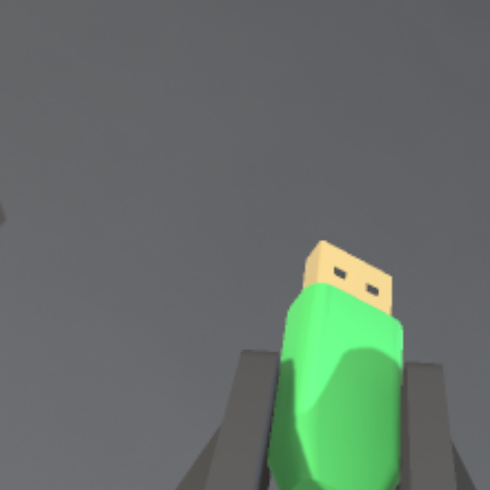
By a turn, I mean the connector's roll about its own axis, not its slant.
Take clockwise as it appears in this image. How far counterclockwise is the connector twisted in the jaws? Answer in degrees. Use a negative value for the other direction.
-28
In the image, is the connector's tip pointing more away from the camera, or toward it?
away
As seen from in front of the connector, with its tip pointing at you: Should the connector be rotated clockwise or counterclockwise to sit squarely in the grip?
clockwise
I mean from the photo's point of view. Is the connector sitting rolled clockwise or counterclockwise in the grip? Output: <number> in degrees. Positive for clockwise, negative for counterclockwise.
28
